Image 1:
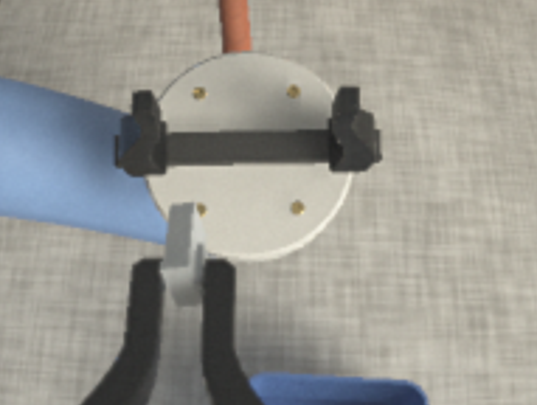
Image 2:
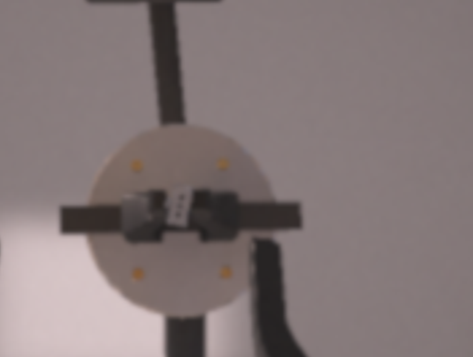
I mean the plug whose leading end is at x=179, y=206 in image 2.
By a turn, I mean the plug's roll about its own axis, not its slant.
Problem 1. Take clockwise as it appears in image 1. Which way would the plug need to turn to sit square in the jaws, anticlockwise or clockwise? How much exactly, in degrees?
Clockwise, 12°
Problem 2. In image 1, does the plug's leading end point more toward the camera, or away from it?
Away
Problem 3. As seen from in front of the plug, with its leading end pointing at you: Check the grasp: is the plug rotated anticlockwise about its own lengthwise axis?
No
